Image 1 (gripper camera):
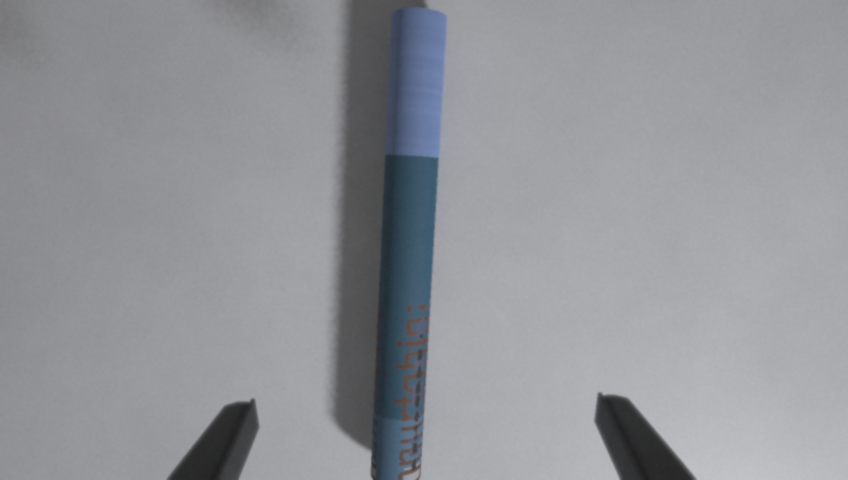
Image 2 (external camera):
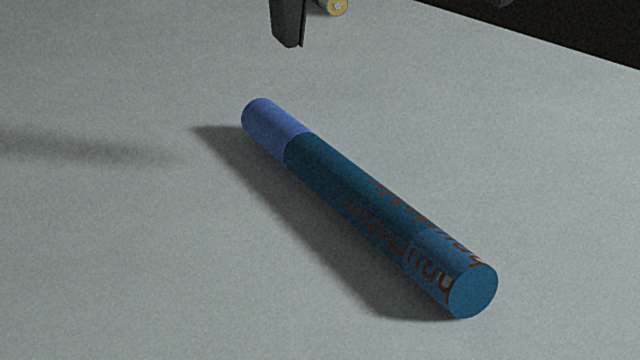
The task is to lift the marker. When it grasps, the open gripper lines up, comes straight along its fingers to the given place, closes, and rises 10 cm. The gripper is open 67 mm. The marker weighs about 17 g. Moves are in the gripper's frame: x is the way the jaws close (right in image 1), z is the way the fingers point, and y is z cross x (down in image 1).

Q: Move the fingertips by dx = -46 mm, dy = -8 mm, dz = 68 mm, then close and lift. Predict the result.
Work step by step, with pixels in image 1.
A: Open fingertips: (166, 247) and (382, 243)
Their height above the table: 4 mm
Way in: a finger hits the marker at (393, 266).
Answer: A finger hits the marker on the way in.

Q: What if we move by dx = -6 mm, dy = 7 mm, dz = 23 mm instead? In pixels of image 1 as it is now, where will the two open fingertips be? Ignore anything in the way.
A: (265, 374) and (539, 369)

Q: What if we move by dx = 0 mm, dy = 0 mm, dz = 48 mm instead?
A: (305, 298) and (543, 293)

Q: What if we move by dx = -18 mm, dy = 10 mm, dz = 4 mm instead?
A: (184, 440) and (500, 434)

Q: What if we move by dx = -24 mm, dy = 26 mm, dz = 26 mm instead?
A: (205, 428) and (461, 423)

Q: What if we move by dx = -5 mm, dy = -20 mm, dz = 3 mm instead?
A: (224, 318) and (577, 312)
